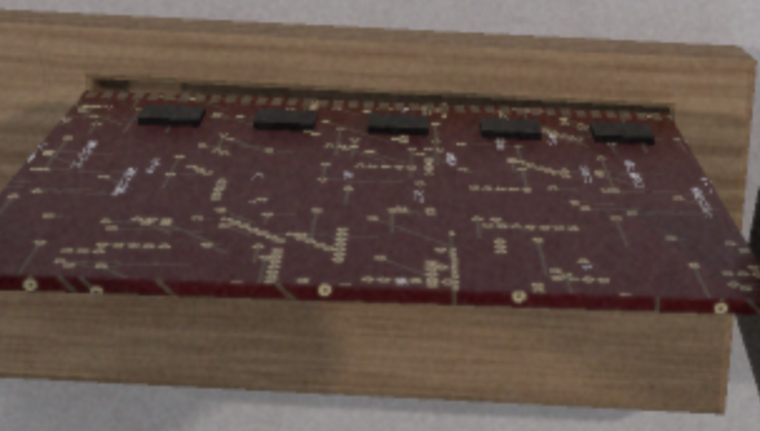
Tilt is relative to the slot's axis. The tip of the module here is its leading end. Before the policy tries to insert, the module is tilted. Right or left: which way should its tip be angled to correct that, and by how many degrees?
Right, 3 degrees

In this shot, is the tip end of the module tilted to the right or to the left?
It's tilted to the left.

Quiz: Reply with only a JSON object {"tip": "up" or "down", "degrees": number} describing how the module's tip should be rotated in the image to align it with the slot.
{"tip": "down", "degrees": 5}

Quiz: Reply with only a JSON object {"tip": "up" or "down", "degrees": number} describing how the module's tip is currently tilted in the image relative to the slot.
{"tip": "up", "degrees": 5}
